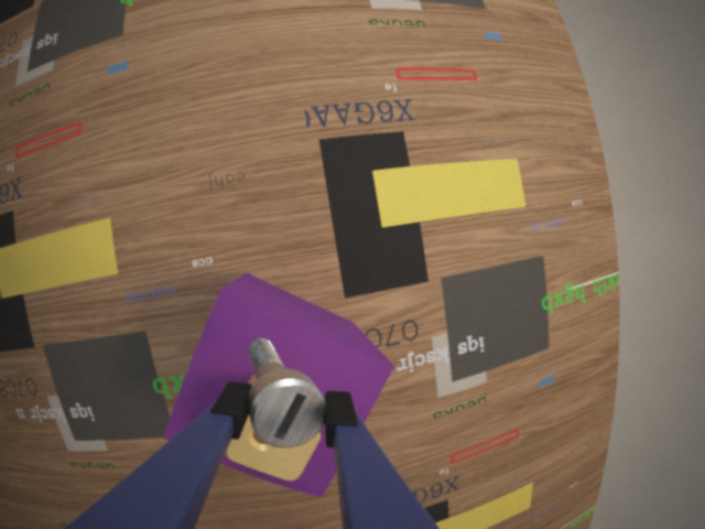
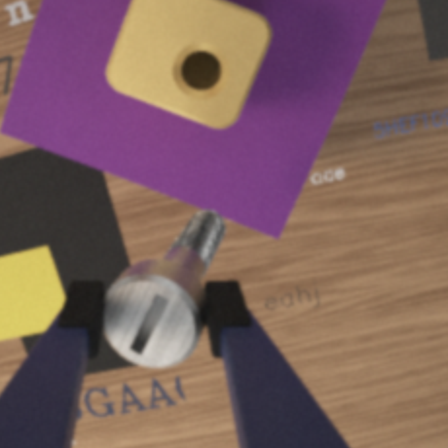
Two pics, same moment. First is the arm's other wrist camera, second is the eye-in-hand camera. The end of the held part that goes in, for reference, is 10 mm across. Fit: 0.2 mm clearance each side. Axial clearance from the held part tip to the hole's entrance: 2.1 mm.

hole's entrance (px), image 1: [264, 437]
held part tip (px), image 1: [260, 349]
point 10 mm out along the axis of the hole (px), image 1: [263, 449]
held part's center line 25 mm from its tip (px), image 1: [269, 371]
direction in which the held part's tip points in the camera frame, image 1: [-0.34, -0.05, 0.94]
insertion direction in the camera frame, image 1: [-0.17, -0.04, 0.98]
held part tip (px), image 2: [207, 226]
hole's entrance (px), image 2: [201, 71]
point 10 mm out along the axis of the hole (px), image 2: [200, 73]
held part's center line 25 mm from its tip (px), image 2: [187, 260]
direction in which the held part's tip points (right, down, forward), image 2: [0.24, -0.39, 0.89]
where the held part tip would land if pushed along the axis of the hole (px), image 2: [207, 224]
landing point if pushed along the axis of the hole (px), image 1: [261, 348]
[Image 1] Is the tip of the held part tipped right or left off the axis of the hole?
left
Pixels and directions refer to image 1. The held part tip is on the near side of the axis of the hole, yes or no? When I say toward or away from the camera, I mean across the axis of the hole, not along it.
yes
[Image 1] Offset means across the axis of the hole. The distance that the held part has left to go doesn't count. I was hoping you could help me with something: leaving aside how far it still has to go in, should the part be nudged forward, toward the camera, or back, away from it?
back
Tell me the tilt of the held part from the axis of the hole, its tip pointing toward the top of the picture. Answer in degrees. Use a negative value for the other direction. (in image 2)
0
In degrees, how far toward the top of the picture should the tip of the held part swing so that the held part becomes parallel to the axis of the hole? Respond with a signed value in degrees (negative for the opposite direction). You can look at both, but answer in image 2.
0
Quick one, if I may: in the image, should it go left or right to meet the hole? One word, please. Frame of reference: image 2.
left
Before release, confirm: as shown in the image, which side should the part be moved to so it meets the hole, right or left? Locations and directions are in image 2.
Left
